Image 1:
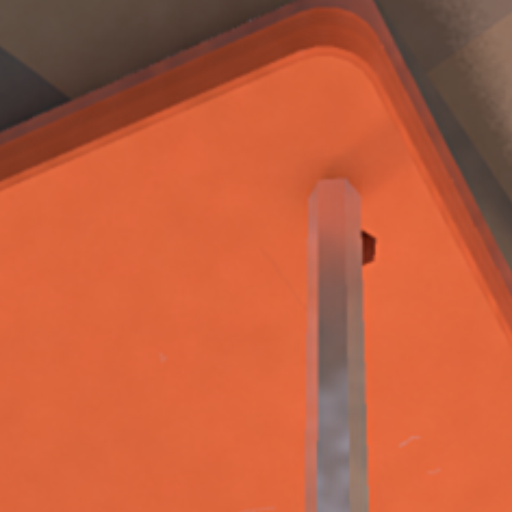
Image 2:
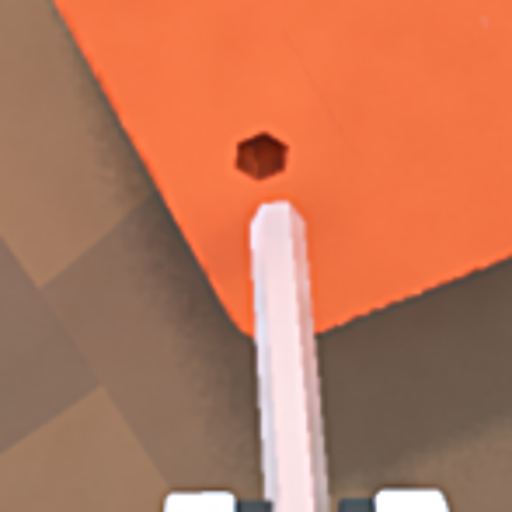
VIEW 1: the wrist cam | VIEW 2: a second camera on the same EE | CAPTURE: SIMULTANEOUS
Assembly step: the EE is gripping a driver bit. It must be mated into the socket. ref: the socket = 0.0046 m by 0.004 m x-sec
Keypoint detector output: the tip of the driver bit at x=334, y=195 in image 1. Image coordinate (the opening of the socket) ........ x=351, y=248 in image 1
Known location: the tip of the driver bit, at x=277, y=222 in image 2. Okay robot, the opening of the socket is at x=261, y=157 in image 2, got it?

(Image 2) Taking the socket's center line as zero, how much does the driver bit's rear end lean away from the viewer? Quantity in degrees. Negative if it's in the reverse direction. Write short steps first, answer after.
If it were straight, the driver bit would be seen about 32° from end-on
It's seen about 28° from end-on
Its rear end leans 32 - 28 = 4° toward the viewer, so its tip points away from the viewer
=> -4
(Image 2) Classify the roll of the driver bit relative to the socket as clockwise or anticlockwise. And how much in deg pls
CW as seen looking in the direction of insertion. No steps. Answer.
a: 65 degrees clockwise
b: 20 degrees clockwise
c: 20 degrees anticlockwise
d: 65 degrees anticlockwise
b
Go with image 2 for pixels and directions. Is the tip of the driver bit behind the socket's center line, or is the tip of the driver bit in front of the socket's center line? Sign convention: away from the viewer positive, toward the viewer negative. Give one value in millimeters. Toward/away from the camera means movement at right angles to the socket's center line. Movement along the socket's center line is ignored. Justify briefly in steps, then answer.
Image 2: tip at x=277, y=222, socket at x=261, y=157
Image 1: tip at x=334, y=195, socket at x=351, y=248
Let g be the gap along the axis, d the offset away from image 2's camera, and s the offset to the right in image 2
s ≈ 0.7 mm
In image 2 it looks 5.2 mm out along the axis: 0.51 g + 0.86 d = 5.2
In image 1 it looks -4.1 mm out along the axis: 0.56 g - 0.82 d + 0.1 s = -4.1
Solving: g = 0.8 mm, d = 5.6 mm
=> +5.6
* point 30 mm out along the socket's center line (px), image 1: x=347, y=497
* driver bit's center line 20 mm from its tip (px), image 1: x=335, y=364
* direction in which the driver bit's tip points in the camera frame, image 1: [-0.02, -0.71, 0.70]
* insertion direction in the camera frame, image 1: [0.00, -0.67, 0.75]
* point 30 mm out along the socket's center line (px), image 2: x=282, y=380
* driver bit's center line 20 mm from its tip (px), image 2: x=286, y=352
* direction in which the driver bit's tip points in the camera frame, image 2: [0.00, -0.59, 0.81]
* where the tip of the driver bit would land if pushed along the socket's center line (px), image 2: x=276, y=217
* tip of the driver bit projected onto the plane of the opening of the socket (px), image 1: x=334, y=191
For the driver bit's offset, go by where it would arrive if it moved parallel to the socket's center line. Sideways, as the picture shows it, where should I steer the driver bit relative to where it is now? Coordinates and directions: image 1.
Further right
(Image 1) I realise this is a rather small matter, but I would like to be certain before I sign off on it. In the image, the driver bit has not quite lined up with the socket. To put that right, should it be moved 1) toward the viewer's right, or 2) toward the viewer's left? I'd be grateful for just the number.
1
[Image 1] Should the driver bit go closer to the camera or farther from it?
Farther
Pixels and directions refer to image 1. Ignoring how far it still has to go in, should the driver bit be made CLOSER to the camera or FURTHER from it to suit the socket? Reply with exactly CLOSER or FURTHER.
FURTHER
